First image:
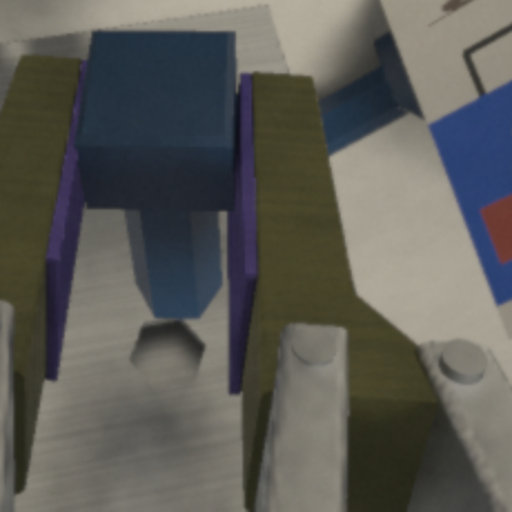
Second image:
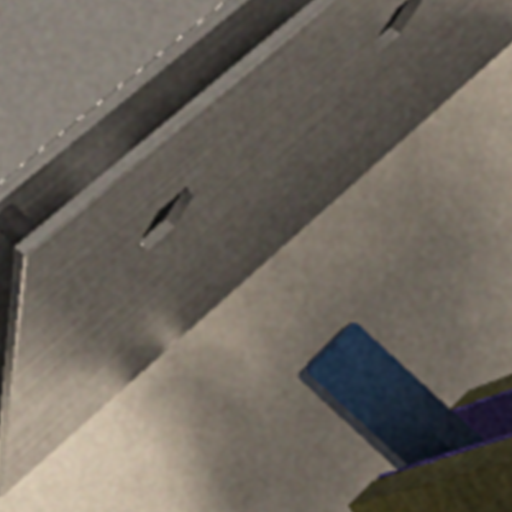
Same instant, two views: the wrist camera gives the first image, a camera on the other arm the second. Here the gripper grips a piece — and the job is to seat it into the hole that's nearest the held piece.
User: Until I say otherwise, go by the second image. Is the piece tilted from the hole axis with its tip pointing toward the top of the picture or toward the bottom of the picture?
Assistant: Up

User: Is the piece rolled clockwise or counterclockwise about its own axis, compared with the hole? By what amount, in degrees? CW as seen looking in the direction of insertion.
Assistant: Clockwise, 15°

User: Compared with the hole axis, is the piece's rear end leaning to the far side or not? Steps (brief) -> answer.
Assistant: If it were straight, the piece would be seen about 82° from end-on
It's seen about 94° from end-on
Its rear end leans 94 - 82 = 12° to the far side, so its tip points to the near side
=> Yes

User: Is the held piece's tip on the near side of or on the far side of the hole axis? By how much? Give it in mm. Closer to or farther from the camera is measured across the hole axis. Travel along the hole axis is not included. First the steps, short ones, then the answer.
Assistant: The second image: tip at (324, 348), hole at (166, 219)
The first image: tip at (179, 286), hole at (167, 352)
Let g be the gap along the axis, d the offset away from the second image's camera, and s the offset downward in the second image
s ≈ -0.6 mm
In the second image it looks 35.9 mm out along the axis: 0.96 g + 0.28 d = 35.9
In the first image it looks 0.5 mm across the axis (right is positive): -0.76 d + 0.65 s = 0.5
Solving: g = 37.7 mm, d = -1.2 mm
=> Near side, 1.2 mm
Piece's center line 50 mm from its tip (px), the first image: (157, 83)
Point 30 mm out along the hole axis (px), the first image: (174, 296)
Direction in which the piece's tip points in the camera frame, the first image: [0.06, 0.72, 0.69]
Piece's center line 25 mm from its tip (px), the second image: (430, 446)
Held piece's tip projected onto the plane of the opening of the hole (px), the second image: (167, 215)
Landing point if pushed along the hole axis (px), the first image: (169, 358)

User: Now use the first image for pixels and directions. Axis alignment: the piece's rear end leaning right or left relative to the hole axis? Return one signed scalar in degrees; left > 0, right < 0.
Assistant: 7

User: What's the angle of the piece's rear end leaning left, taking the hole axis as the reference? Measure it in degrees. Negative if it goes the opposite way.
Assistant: 7
